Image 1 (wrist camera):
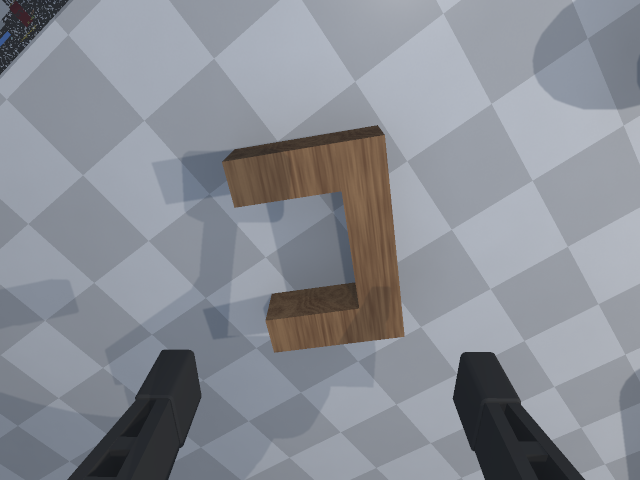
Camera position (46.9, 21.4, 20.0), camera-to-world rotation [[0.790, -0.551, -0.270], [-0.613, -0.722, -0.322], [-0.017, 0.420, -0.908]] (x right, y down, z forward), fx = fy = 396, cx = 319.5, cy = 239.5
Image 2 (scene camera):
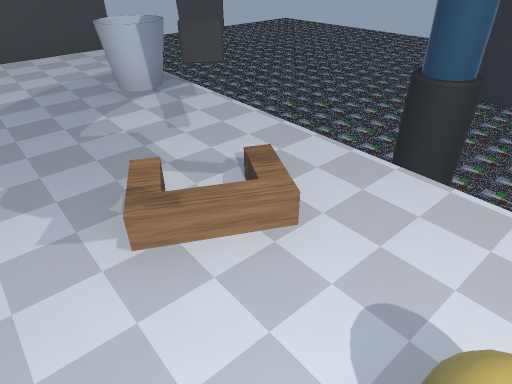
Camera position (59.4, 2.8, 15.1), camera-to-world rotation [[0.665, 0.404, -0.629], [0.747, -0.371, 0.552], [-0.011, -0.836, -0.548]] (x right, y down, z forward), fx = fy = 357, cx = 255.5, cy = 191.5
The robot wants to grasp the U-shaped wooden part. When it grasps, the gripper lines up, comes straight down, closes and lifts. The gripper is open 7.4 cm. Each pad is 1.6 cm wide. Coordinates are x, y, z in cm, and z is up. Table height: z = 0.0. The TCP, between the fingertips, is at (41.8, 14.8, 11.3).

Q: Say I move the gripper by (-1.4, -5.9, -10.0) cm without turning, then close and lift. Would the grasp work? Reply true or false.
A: false
